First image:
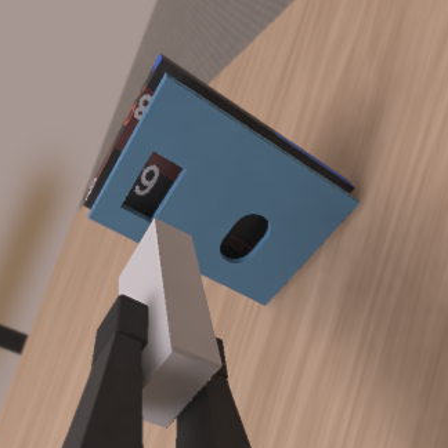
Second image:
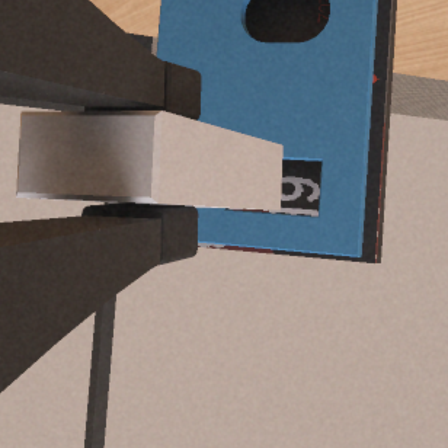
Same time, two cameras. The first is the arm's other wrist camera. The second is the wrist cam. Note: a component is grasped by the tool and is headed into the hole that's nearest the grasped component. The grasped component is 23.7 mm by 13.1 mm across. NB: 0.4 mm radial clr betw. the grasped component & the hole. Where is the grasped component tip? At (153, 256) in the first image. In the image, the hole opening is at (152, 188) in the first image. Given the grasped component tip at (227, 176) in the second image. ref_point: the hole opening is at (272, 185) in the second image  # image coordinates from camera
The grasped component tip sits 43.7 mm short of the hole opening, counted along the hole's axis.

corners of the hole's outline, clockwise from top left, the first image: (153, 151), (185, 170), (151, 222), (121, 206)
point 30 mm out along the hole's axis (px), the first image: (158, 226)
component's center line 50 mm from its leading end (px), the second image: (116, 160)
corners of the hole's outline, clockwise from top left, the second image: (229, 155), (321, 160), (317, 216), (225, 209)
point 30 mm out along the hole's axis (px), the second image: (233, 177)
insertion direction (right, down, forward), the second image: [0.39, 0.09, 0.92]
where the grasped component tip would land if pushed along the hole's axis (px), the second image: (286, 187)
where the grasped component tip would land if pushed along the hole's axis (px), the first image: (146, 196)

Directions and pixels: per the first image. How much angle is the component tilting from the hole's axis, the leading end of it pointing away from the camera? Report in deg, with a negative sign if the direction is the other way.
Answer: +1

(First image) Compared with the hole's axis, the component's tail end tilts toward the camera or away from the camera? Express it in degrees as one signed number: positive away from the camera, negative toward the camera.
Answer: -1

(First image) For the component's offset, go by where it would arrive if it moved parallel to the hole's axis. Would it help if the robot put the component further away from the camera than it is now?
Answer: No

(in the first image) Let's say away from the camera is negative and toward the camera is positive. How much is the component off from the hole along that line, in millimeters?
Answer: -2.7 mm

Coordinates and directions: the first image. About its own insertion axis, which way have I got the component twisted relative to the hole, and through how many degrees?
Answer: Counterclockwise, through 2 degrees.

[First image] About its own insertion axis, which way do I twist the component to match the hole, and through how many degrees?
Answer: Clockwise, through 2 degrees.

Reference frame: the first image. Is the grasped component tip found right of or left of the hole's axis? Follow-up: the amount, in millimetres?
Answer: left, 2.6 mm

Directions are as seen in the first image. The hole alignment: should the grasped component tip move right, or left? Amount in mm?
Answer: right, 2.6 mm

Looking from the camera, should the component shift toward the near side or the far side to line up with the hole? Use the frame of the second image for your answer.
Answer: Far side
